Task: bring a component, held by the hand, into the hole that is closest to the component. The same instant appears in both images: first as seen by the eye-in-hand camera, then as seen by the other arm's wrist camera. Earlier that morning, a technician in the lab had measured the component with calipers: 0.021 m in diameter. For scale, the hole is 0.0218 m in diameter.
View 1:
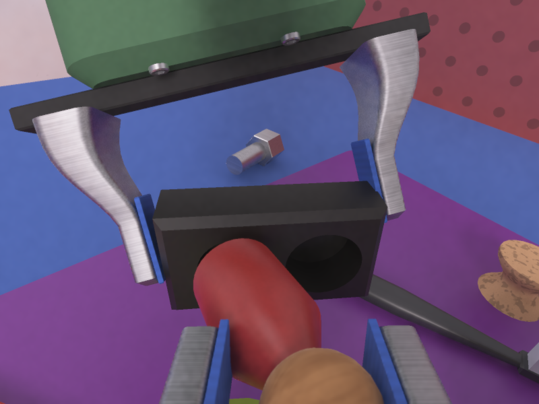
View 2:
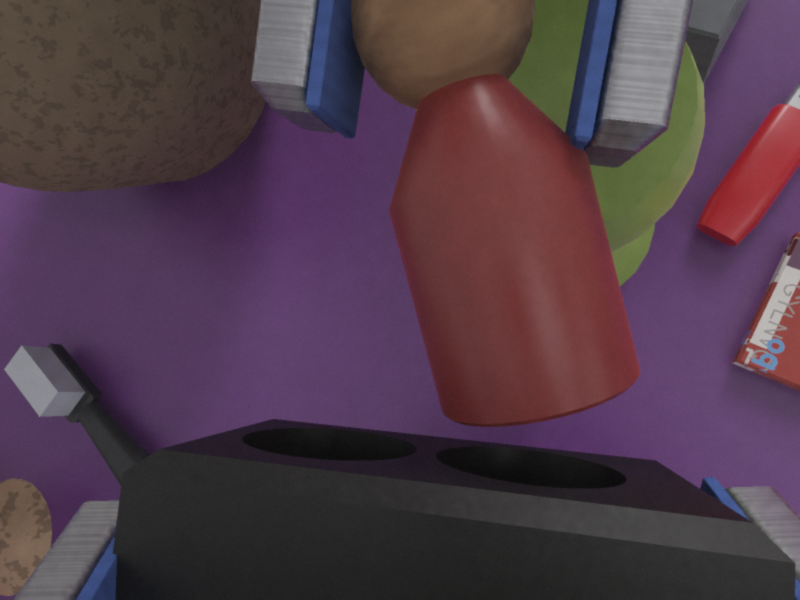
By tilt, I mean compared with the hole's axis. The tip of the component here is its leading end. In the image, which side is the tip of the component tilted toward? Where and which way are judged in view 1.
Left
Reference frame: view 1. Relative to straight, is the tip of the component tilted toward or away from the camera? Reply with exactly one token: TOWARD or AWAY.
AWAY
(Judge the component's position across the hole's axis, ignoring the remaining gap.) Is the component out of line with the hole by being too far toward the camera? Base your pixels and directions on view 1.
Yes
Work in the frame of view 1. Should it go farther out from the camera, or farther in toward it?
Farther out from the camera, 6.6 mm.
